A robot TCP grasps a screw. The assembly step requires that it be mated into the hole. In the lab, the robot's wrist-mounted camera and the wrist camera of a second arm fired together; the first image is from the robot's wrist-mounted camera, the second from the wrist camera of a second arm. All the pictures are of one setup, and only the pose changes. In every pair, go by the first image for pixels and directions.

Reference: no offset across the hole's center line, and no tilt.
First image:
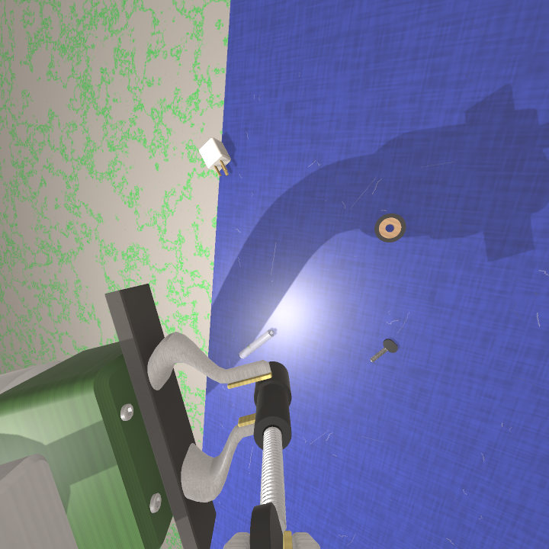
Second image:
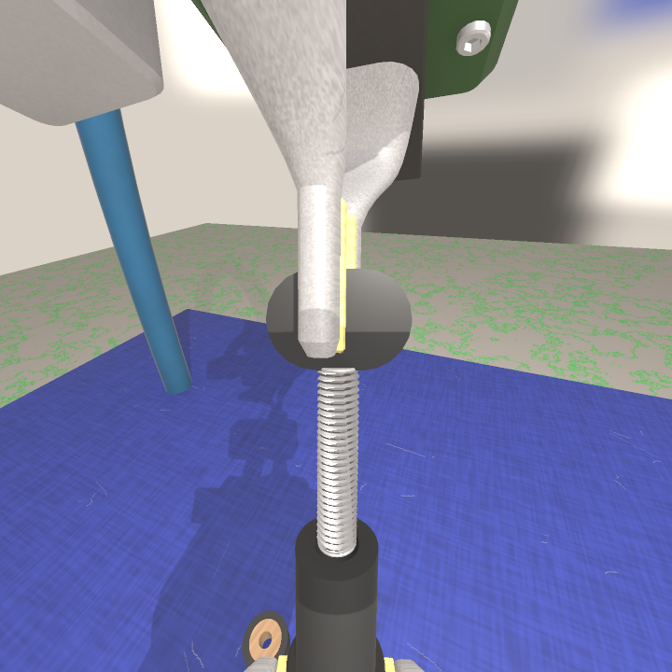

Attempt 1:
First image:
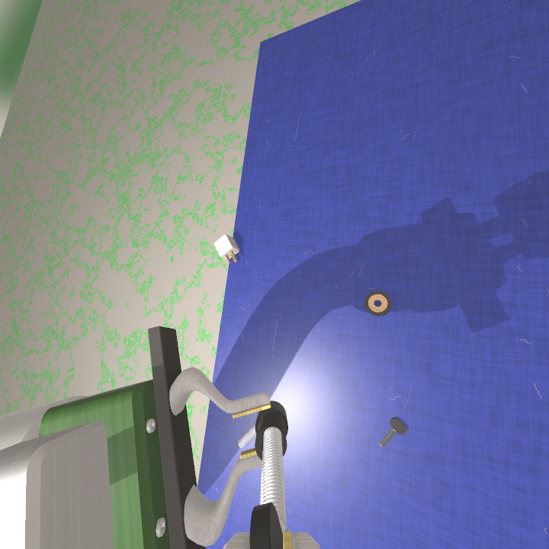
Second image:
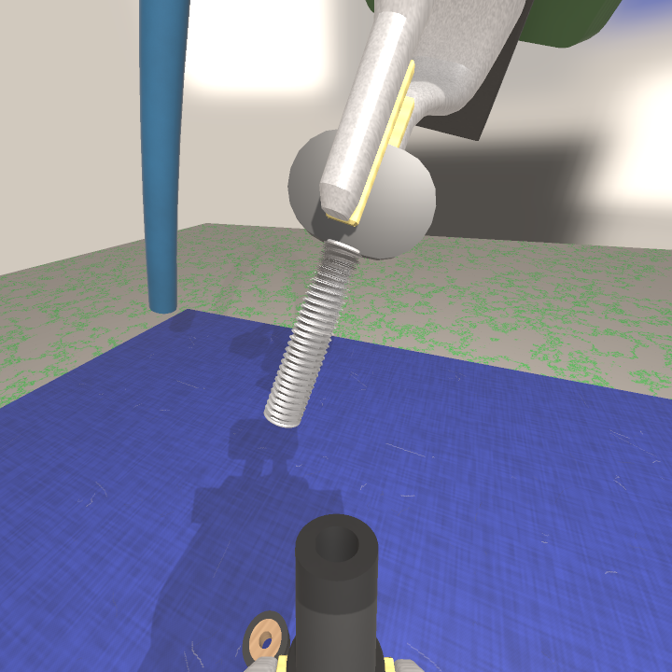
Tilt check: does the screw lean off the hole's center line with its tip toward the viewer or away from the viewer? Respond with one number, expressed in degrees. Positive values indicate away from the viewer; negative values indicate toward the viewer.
-20
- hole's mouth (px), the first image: (270, 444)
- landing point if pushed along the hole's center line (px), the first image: (273, 418)
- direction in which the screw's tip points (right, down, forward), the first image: [-0.01, -0.08, 1.00]
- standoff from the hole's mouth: 18 mm

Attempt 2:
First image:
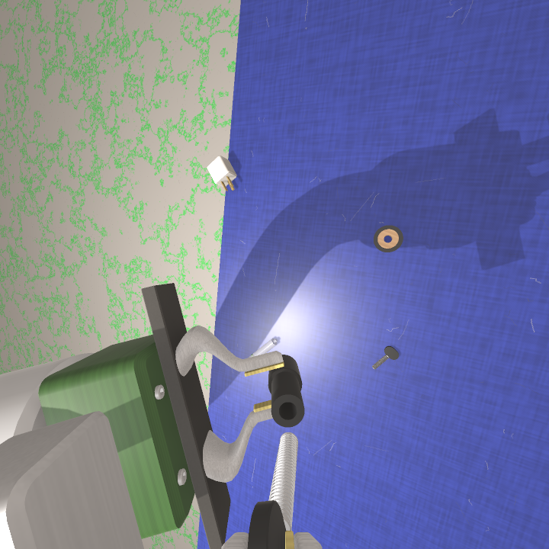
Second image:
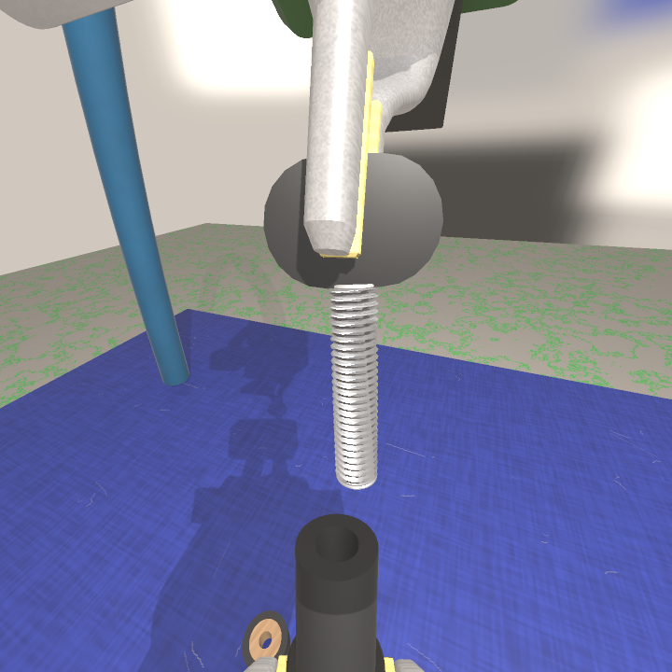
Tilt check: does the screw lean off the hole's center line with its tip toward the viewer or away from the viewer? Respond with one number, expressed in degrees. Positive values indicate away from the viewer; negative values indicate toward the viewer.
1
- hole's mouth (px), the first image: (287, 411)
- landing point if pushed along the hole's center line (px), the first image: (287, 418)
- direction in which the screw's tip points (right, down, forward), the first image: [0.15, -0.02, 0.99]
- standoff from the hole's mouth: 11 mm

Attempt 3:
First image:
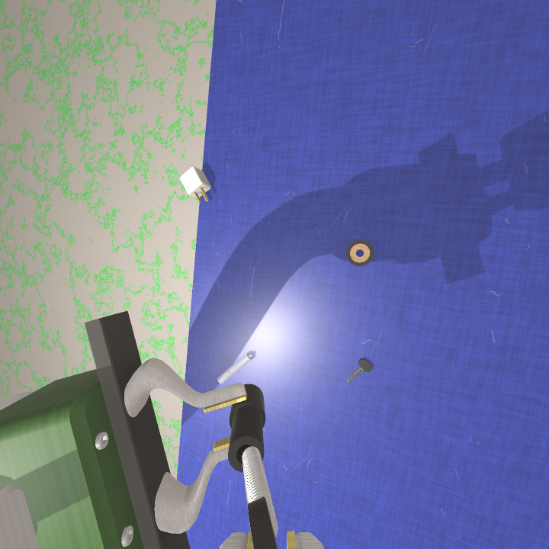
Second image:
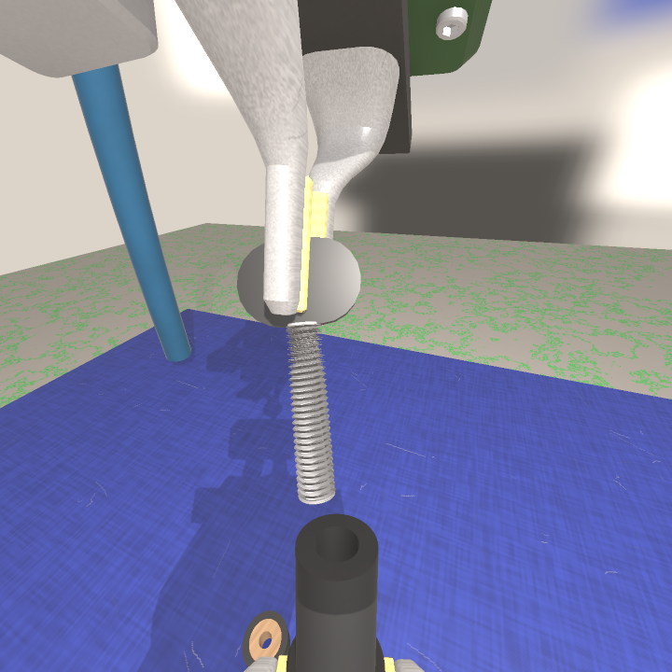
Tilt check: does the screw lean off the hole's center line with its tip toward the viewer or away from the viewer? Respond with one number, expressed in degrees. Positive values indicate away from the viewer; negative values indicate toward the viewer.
7
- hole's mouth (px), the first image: (246, 454)
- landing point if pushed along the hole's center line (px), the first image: (251, 443)
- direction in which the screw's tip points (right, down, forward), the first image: [-0.20, 0.13, 0.97]
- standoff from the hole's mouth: 6 mm

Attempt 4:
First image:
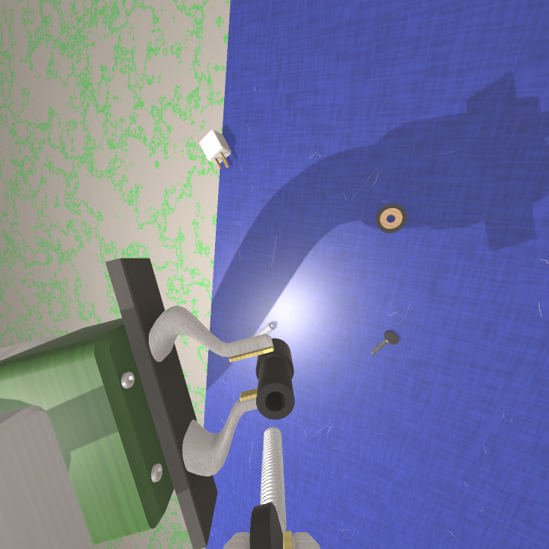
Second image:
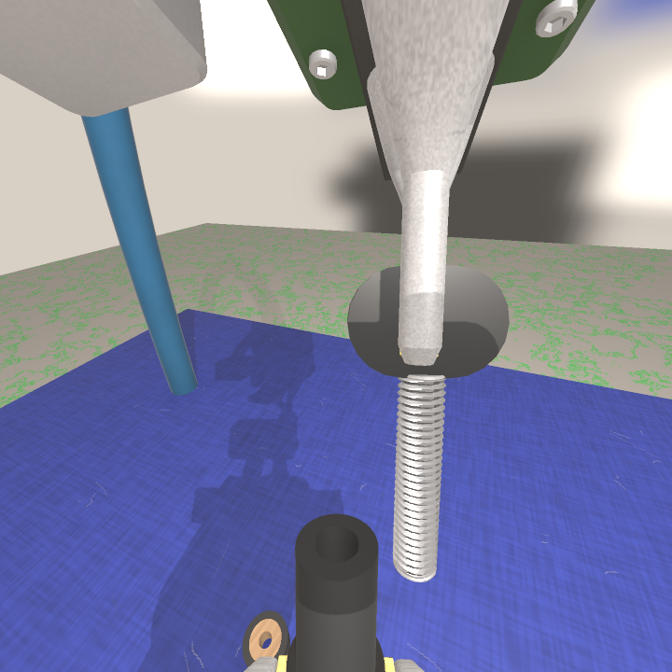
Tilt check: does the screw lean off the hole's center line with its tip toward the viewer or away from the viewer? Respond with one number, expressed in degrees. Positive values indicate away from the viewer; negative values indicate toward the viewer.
0
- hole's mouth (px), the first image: (275, 401)
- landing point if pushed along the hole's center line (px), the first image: (272, 434)
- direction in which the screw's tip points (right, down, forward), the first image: [-0.01, -0.08, 1.00]
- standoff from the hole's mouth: 0 mm

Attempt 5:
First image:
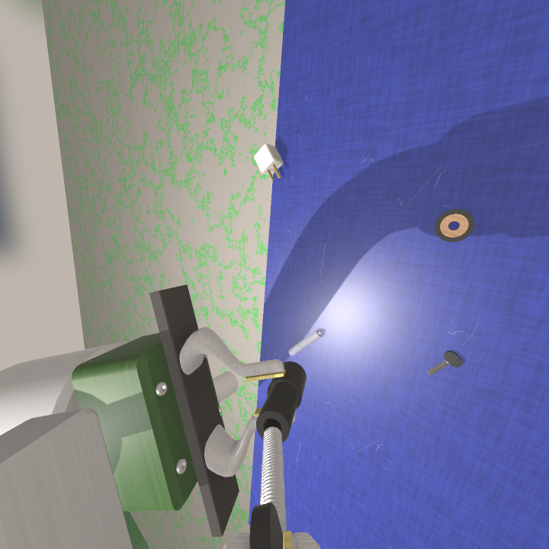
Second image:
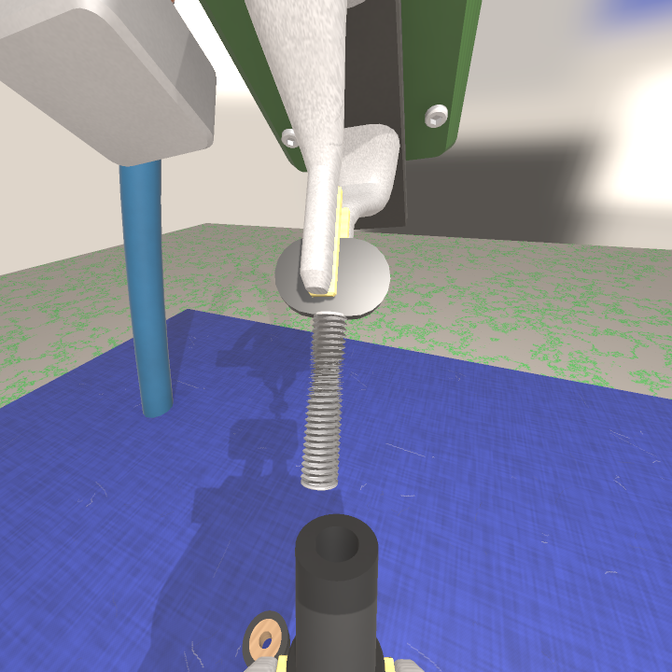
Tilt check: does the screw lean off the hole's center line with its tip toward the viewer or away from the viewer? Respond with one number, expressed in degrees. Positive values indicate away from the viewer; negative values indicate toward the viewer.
5
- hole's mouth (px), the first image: (272, 427)
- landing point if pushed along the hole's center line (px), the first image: (278, 419)
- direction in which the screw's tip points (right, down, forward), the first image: [-0.01, -0.08, 1.00]
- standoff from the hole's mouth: 8 mm
